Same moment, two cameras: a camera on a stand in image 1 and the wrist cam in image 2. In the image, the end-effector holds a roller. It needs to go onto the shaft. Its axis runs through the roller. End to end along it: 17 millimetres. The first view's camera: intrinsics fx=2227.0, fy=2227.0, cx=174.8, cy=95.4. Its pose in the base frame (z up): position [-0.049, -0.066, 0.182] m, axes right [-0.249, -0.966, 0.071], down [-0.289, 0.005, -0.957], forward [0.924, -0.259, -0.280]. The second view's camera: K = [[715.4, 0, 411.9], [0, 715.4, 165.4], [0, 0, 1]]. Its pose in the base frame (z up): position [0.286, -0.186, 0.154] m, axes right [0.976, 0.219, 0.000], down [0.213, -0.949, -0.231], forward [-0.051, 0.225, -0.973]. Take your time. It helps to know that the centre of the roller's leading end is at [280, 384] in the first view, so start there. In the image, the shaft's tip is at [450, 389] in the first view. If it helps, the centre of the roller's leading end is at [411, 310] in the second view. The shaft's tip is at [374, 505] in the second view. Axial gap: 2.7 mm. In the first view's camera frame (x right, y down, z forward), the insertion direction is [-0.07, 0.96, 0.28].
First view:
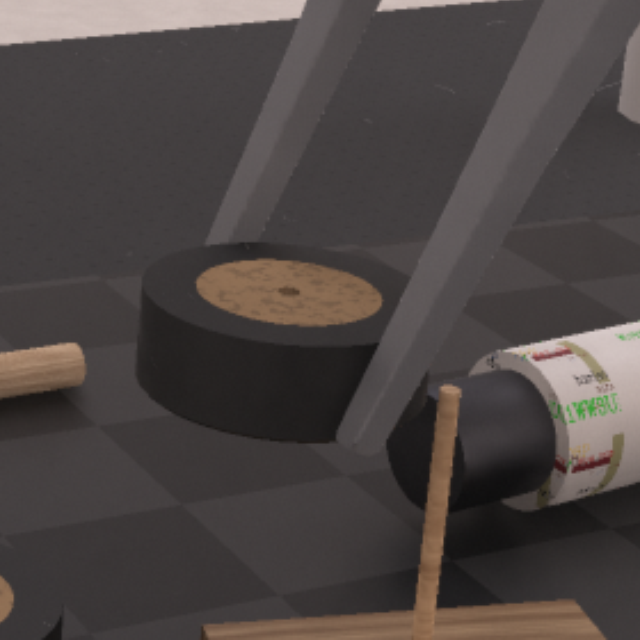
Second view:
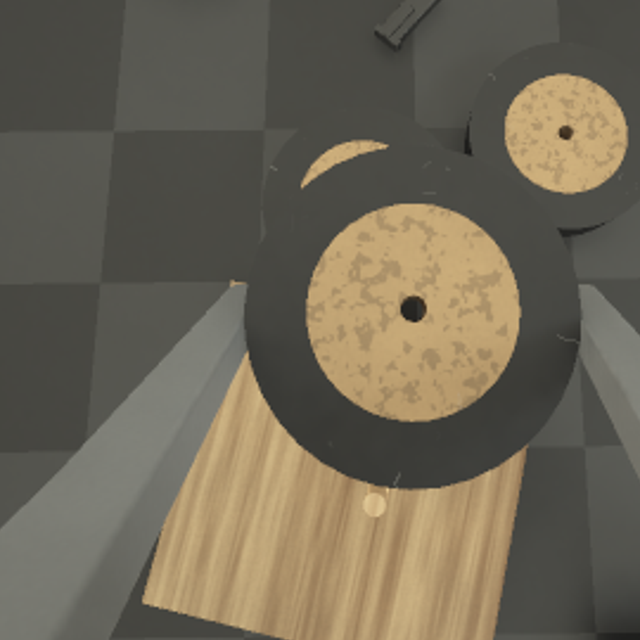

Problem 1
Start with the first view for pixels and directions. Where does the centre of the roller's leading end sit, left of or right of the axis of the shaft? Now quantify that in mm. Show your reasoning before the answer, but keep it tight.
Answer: Leading end at [280, 384], shaft at [450, 389]
Gap along the axis ≈ 2.7 mm
Pushed straight on, it lands at [278, 398]
Its miss has a component of 169.6 px left
Scale that way ≈ 5.78 px/mm
Offset = 169.6 / 5.78 = 29.3 mm
So: left, 29.3 mm

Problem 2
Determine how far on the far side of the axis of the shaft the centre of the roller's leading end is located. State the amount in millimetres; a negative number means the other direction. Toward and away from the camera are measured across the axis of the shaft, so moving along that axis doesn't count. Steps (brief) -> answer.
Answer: The first view: leading end at [280, 384], shaft at [450, 389]
The second view: leading end at [411, 310], shaft at [374, 505]
Let g be the gap along the axis, d the offset away from the first view's camera, and s the offset to the right in the first view
s ≈ -29.3 mm
In the first view it looks -2.9 mm out along the axis: 0.92 g + 0.39 d + 0.02 s = -2.9
In the second view it looks -1.0 mm across the axis (right is positive): 0.93 d - 0.36 s = -1.0
Solving: g = 2.7 mm, d = -12.4 mm
So: -12.4

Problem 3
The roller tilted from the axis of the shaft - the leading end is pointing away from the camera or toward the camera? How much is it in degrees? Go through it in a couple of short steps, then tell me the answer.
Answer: If it were straight, the roller would be seen about 67° from end-on
It's seen about 68° from end-on
Its tail end leans 68 - 67 = 1° away from the camera, so its leading end points toward the camera
So: toward, 1°
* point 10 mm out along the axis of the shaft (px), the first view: [456, 336]
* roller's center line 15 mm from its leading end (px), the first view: [287, 302]
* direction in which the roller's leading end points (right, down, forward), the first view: [-0.08, 0.96, 0.26]
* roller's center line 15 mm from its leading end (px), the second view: [413, 309]
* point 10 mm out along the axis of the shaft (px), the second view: [371, 520]
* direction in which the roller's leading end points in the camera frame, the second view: [-0.02, 0.22, 0.98]
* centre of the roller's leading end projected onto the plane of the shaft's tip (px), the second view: [411, 311]
